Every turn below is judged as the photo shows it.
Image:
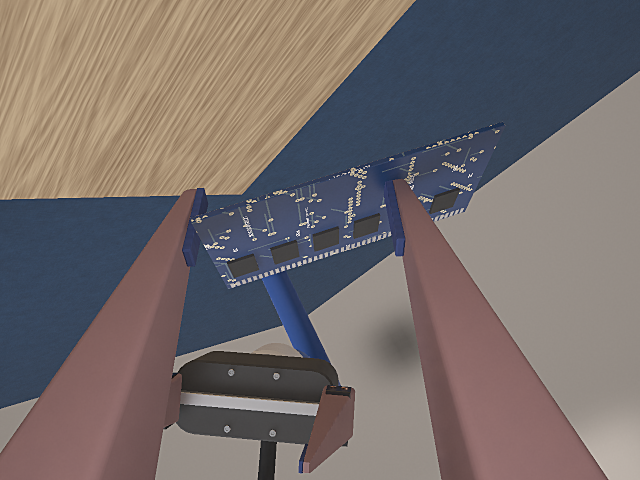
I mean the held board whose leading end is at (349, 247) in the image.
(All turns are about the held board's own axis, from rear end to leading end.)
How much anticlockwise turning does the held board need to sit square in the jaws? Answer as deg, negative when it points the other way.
-16.6
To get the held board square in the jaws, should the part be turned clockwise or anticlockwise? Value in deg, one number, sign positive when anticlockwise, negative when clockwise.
-16.6
